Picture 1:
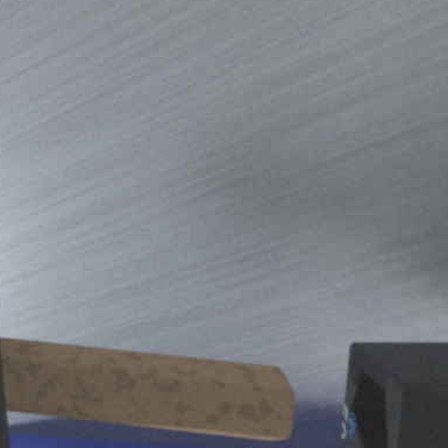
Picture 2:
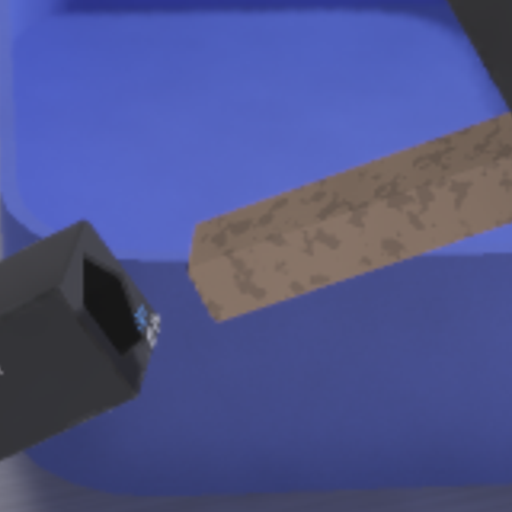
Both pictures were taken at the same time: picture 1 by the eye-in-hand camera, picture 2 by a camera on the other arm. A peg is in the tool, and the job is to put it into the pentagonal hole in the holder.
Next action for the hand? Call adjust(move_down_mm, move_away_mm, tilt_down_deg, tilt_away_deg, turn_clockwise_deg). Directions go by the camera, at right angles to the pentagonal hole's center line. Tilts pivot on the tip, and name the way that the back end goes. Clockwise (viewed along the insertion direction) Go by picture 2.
adjust(-1.9, -0.7, -6, 2, -5)
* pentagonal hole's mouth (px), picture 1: (368,413)
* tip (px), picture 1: (284,407)
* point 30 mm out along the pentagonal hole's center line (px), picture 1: (180,413)
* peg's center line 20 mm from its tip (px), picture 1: (160,393)
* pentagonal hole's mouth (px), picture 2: (112,305)
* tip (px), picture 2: (208,277)
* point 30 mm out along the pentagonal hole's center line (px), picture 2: (324,202)
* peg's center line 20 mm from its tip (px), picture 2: (357,225)
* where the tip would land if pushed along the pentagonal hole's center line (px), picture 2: (121,319)
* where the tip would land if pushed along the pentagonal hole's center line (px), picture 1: (362,407)
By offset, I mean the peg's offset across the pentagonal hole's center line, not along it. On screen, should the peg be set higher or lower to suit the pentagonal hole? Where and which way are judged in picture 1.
lower
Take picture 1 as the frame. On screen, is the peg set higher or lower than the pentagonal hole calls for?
higher
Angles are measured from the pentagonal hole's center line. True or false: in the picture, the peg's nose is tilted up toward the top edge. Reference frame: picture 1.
False
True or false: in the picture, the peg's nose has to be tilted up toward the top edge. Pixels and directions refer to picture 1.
True
